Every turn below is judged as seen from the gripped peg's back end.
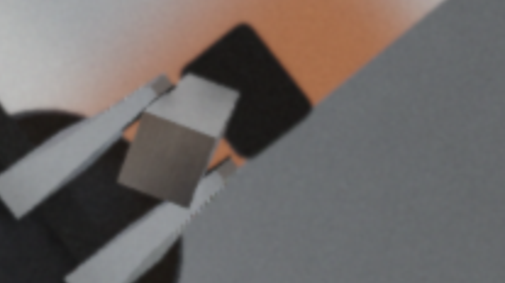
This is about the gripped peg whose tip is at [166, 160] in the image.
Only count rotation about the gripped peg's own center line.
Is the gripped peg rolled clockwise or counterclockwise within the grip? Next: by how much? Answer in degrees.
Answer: clockwise, 31 degrees

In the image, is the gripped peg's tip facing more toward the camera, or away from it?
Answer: toward
